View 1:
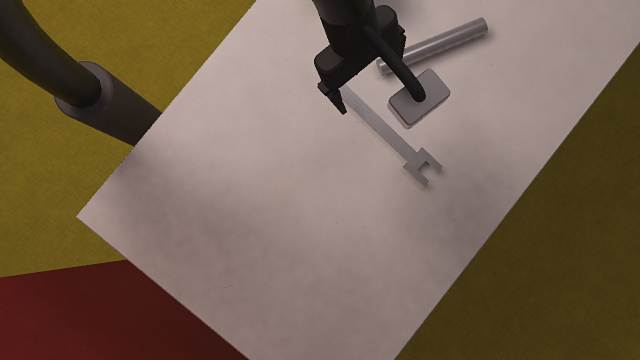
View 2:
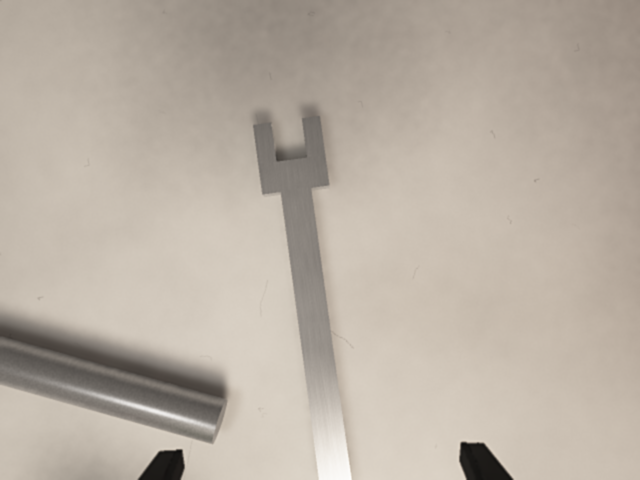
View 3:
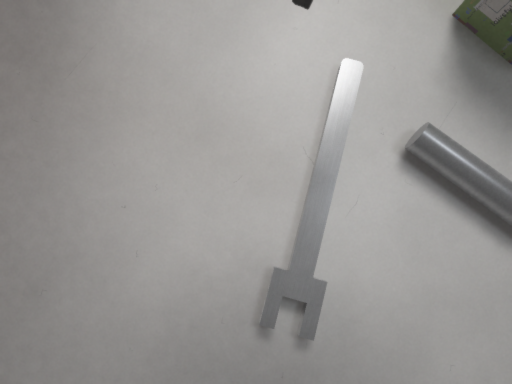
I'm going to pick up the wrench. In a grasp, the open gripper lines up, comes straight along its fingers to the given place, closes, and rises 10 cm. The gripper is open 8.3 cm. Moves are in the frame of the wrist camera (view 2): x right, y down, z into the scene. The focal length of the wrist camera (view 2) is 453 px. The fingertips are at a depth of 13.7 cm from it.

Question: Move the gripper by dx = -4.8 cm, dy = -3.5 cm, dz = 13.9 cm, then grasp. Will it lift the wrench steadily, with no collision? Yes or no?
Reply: No
